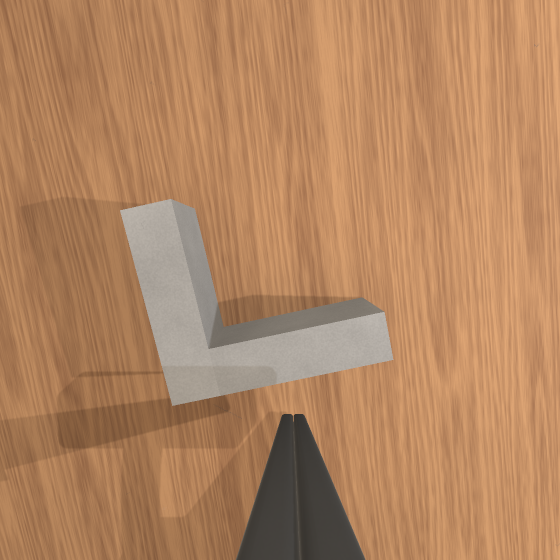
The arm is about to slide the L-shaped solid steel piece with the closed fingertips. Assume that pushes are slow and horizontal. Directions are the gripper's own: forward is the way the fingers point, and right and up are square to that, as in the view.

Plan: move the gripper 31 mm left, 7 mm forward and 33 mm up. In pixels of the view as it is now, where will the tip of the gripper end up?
[218, 342]

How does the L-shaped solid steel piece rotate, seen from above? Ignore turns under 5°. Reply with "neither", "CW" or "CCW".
CW

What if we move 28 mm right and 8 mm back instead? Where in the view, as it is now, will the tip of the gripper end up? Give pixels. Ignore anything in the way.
[364, 436]
